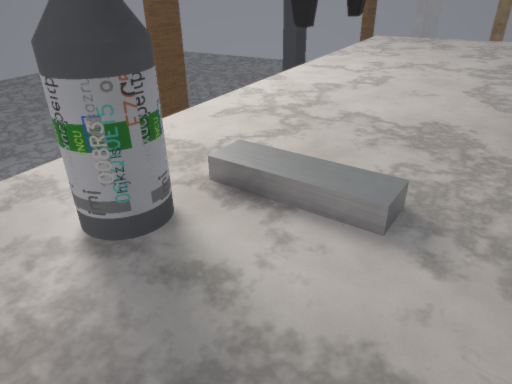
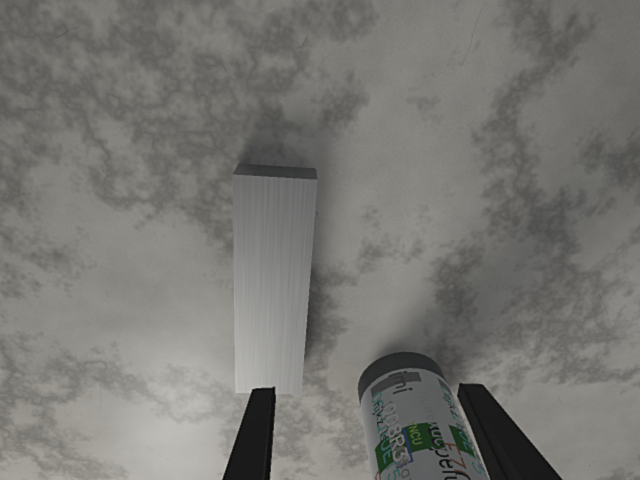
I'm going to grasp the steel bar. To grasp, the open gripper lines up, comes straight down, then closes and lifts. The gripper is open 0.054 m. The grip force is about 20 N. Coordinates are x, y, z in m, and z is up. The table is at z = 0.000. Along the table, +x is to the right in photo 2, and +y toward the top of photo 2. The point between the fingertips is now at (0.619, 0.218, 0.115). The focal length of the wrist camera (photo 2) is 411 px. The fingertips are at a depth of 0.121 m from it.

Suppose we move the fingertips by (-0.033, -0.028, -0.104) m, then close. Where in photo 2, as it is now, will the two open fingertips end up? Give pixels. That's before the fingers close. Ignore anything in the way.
(227, 288) and (326, 287)

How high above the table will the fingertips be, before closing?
0.011 m

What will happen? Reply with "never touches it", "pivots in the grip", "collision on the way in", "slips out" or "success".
success

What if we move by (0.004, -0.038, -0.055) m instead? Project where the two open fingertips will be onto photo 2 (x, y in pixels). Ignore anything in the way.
(296, 363) and (414, 361)

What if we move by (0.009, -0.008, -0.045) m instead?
(305, 322) and (438, 320)

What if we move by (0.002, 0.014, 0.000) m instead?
(278, 354) and (470, 351)

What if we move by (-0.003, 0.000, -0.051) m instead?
(275, 297) and (408, 296)
